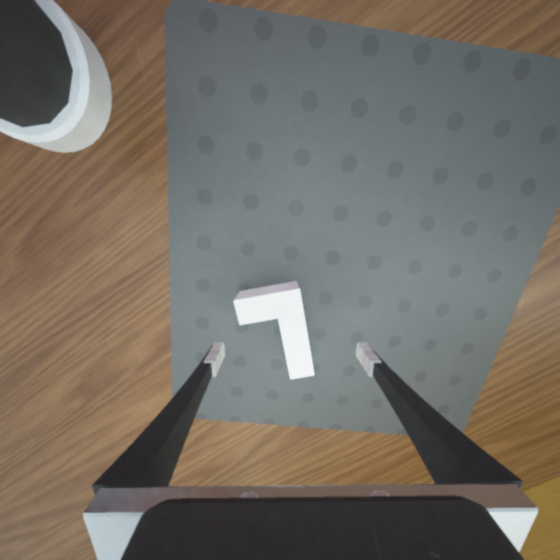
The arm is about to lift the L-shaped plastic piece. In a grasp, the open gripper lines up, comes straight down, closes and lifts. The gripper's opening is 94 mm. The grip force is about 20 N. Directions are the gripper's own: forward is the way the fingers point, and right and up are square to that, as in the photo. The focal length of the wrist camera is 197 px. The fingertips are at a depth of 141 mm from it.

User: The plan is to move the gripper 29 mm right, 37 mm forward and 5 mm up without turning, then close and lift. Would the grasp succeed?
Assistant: No
